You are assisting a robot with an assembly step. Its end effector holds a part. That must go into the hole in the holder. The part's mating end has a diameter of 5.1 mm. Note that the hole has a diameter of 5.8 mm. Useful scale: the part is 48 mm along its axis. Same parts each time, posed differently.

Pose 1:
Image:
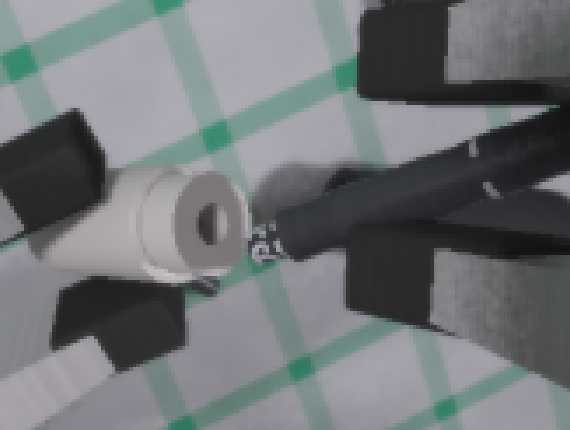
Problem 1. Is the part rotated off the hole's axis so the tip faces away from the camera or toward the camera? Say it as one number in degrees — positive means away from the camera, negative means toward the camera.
-12

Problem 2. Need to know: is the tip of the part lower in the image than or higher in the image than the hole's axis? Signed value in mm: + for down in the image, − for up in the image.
3.0

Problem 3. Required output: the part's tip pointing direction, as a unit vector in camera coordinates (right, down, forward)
[-0.70, 0.34, 0.62]

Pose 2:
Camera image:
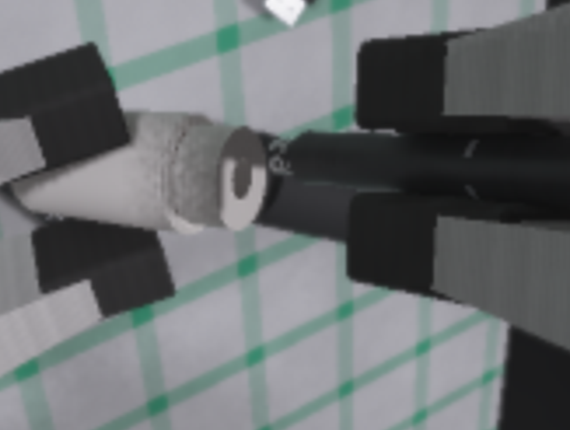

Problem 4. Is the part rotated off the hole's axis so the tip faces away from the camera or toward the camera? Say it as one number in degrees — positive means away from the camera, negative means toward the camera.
20

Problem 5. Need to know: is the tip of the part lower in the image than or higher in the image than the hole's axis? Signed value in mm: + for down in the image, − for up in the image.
-3.6

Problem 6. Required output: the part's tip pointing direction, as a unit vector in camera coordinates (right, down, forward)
[-0.53, -0.06, 0.85]

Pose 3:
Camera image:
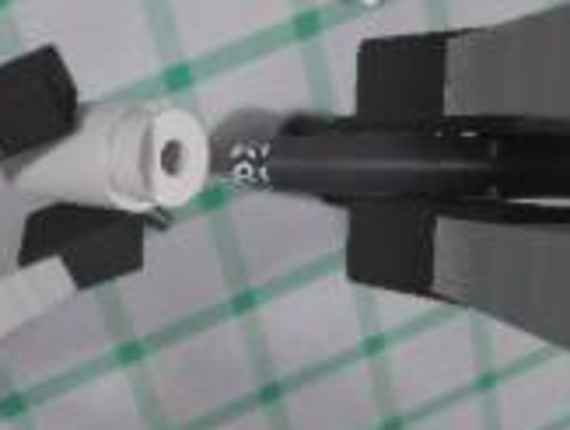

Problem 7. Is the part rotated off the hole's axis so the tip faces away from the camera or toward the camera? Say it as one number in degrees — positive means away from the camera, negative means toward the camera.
-18

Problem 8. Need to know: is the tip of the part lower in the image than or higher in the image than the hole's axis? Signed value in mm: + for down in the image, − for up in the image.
0.2

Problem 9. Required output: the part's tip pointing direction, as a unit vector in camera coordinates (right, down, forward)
[-0.84, -0.02, 0.55]

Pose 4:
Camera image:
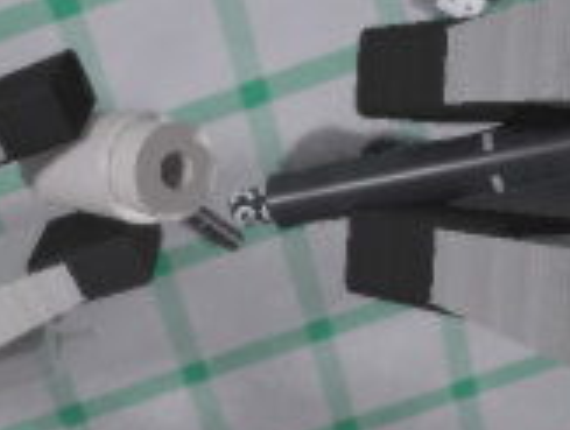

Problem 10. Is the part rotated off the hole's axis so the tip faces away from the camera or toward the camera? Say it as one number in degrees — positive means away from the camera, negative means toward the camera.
-28

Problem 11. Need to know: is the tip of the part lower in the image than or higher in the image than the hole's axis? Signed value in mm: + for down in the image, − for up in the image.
4.1

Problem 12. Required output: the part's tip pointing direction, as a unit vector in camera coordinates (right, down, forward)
[-0.84, 0.20, 0.50]

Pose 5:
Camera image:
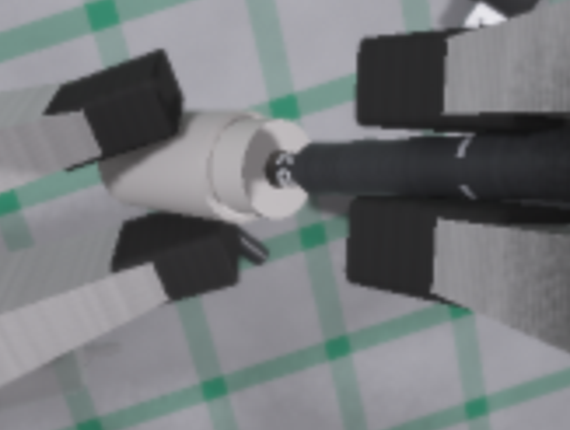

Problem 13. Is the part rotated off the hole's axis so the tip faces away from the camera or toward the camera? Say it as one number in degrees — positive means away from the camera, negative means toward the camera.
5

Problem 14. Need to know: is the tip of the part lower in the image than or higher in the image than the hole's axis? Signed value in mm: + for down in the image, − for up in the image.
0.0

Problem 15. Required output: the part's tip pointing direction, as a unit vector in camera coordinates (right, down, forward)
[-0.46, 0.01, 0.89]

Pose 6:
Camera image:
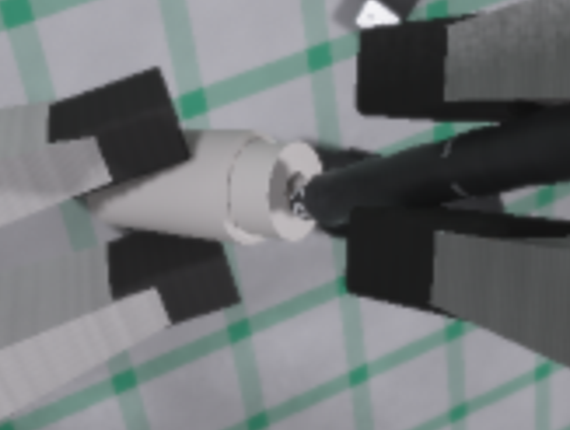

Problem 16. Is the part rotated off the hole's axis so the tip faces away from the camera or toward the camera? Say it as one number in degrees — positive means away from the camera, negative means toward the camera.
25

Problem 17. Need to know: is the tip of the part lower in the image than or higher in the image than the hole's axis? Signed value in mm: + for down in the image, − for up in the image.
1.7

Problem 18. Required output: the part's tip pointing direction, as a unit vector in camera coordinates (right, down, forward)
[-0.34, 0.17, 0.93]

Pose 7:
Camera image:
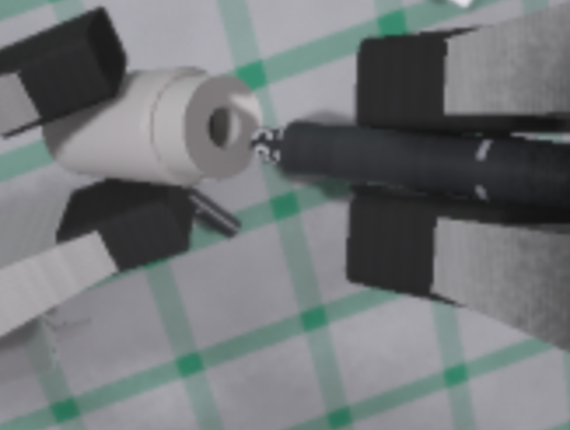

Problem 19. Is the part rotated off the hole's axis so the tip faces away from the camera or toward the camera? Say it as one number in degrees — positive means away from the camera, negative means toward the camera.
-9

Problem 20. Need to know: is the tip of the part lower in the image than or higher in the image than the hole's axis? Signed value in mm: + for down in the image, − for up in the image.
2.2

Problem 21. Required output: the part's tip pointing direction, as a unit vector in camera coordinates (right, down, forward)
[-0.66, -0.11, 0.74]

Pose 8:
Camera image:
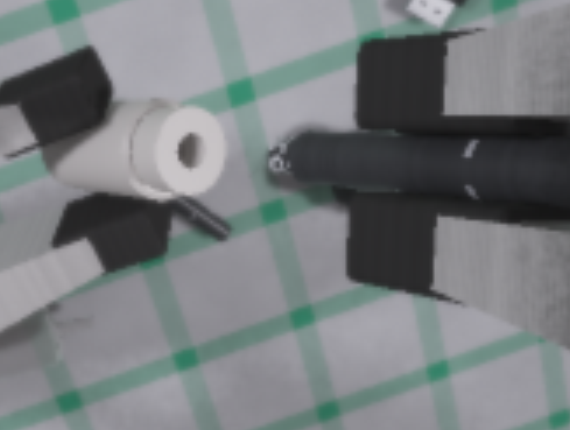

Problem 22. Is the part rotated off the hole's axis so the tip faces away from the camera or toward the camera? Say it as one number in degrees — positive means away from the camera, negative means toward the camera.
0

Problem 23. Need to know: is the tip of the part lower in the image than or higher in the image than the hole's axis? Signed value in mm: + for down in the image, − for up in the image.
0.0

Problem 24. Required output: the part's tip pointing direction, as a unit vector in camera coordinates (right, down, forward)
[-0.53, -0.06, 0.85]
